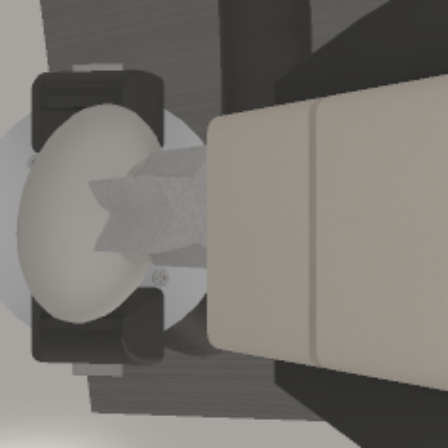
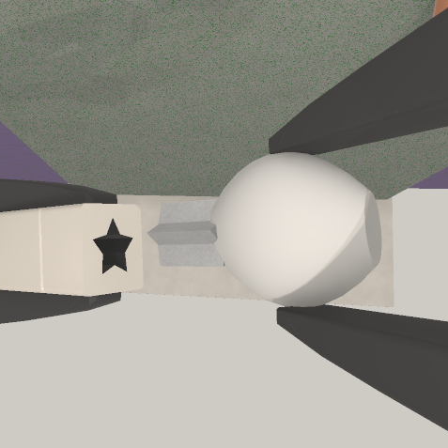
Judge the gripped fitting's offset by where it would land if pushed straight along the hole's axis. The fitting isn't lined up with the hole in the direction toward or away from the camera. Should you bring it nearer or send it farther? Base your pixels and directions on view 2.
Nearer
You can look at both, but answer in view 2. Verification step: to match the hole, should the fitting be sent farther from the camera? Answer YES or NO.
NO
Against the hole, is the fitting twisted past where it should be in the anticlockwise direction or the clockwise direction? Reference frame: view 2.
anticlockwise
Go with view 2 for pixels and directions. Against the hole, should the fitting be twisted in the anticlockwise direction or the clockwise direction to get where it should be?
clockwise
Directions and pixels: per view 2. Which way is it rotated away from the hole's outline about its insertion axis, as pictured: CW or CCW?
CCW
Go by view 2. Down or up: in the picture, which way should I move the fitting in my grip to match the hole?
down
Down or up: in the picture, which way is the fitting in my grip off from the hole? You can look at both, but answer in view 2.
up
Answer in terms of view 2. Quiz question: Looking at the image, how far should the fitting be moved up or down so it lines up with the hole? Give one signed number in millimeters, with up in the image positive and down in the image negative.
-4 mm
